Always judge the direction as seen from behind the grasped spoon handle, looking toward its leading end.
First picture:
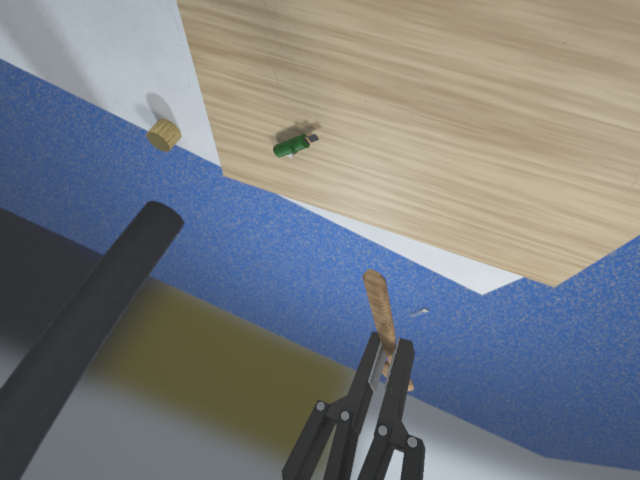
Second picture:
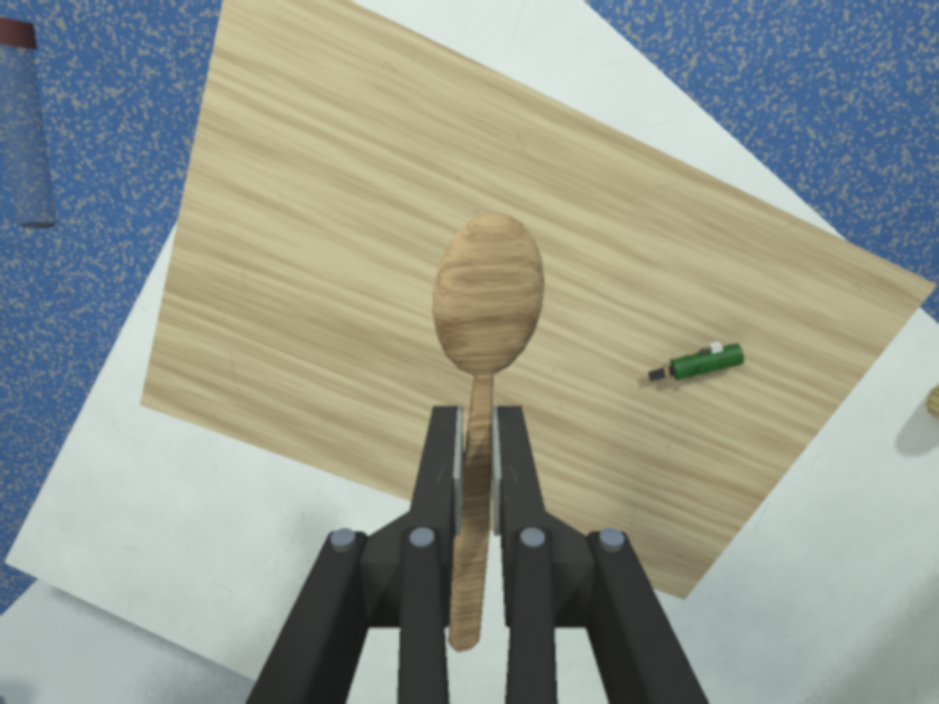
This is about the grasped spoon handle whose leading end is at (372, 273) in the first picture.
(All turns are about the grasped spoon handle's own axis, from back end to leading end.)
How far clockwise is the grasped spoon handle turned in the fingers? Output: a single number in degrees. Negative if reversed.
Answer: -14
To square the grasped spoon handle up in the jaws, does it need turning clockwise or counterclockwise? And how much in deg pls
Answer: Clockwise, 14°
